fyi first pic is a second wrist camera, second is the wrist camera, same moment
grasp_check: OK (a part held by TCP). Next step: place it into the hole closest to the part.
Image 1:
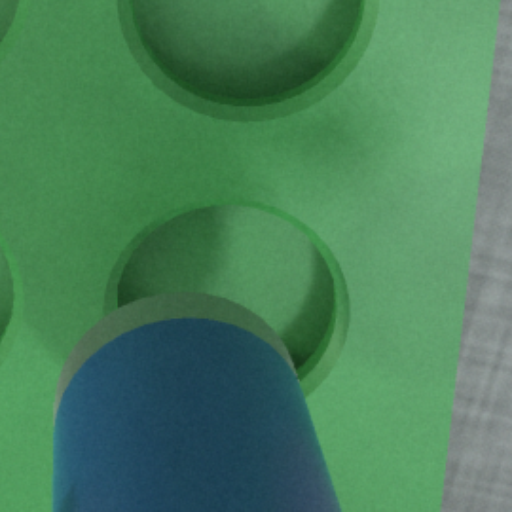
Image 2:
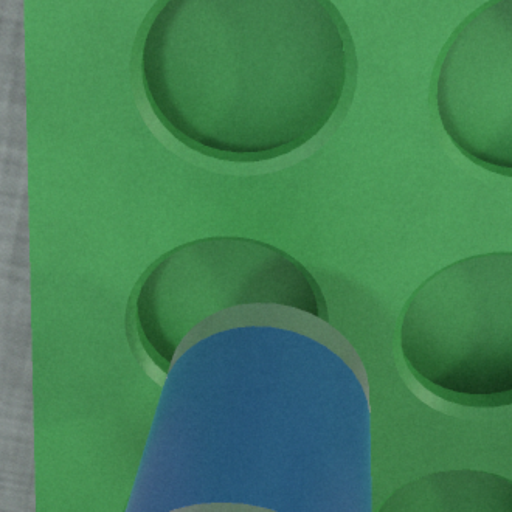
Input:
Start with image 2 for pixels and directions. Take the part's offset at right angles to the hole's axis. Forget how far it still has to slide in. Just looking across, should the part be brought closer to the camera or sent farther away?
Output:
farther away
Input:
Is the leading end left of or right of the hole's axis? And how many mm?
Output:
8 mm right
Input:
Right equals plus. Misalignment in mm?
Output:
8 mm
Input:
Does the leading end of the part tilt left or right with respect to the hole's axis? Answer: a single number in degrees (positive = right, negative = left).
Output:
6
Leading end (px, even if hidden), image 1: [176, 393]
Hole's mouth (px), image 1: [226, 314]
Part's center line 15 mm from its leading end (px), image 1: [185, 455]
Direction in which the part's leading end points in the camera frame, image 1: [-0.11, -0.26, 0.96]
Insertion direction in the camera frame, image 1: [0.00, -0.23, 0.97]
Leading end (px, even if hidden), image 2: [268, 383]
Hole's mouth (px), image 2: [226, 325]
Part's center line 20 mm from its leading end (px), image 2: [258, 457]
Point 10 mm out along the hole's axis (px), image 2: [225, 355]
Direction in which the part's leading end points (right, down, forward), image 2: [0.12, -0.34, 0.93]
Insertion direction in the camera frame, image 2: [0.01, -0.38, 0.93]
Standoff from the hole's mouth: 21 mm
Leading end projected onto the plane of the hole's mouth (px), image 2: [266, 316]
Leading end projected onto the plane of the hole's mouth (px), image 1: [179, 325]
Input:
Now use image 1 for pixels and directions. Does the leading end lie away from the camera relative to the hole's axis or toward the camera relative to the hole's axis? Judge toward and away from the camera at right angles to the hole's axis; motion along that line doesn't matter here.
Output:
Away
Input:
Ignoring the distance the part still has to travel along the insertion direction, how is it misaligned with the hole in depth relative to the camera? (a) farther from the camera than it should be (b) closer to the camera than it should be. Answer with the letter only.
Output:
a
